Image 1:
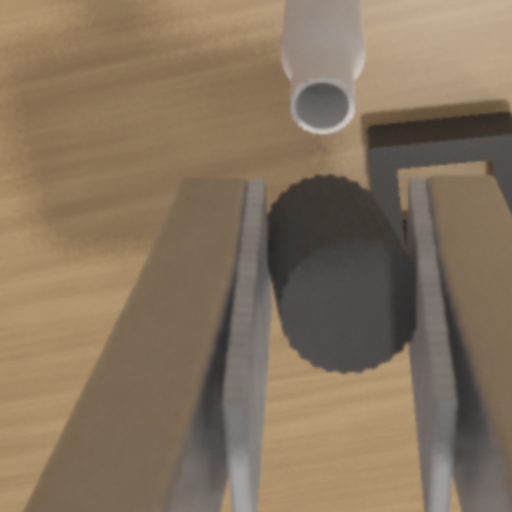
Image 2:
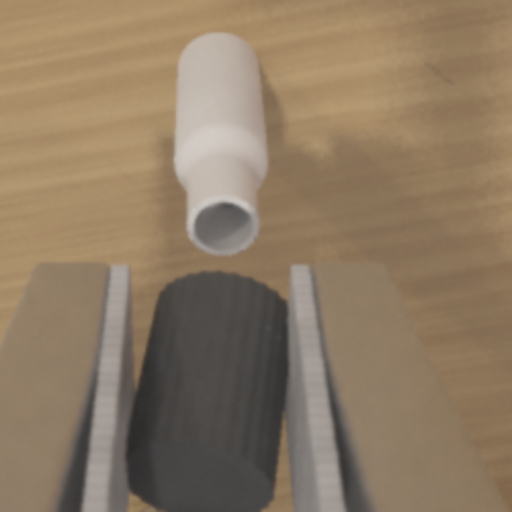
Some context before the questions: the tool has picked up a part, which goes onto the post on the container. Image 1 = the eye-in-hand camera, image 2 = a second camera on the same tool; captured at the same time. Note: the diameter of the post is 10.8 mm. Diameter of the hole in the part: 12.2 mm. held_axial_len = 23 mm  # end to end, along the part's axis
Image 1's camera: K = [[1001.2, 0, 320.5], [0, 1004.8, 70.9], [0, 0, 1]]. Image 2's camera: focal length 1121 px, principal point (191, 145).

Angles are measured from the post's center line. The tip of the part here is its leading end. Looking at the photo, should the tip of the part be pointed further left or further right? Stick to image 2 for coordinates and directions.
It should be pointed further left.
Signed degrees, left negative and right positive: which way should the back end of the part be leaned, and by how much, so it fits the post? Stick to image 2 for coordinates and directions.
+9°
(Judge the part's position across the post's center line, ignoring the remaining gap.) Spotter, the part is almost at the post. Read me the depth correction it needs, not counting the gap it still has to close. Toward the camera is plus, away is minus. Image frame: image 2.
-5.1 mm
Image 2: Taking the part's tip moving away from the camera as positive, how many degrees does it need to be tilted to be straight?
15°
